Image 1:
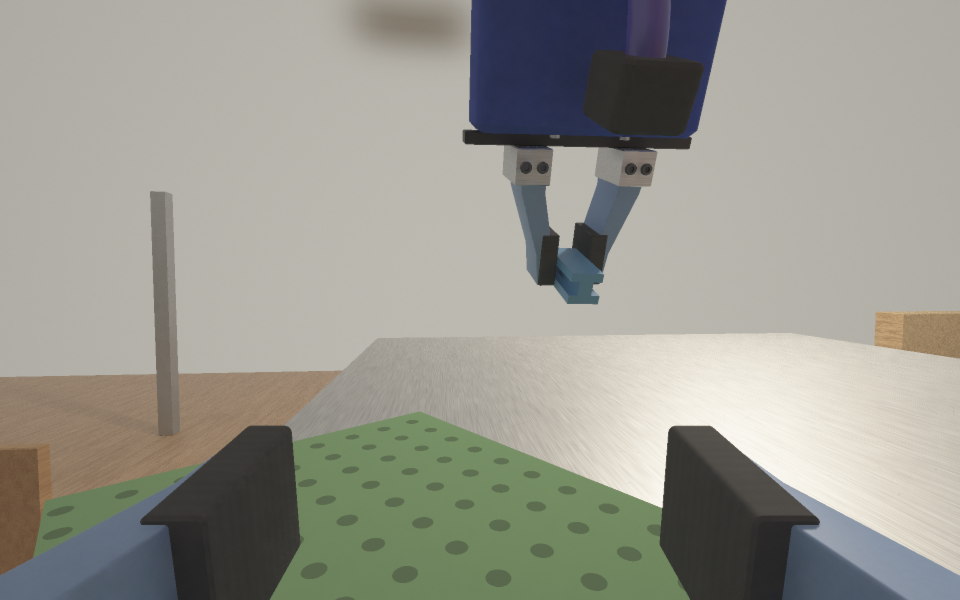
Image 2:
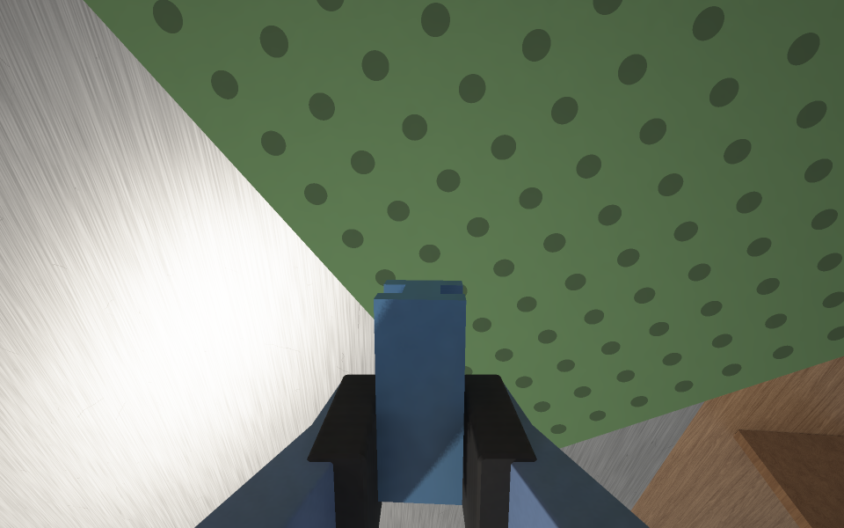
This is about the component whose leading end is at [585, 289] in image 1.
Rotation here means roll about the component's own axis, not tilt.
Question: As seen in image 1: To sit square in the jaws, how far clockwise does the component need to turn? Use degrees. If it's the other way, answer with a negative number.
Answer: -3
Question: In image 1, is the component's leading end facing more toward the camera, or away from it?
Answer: toward
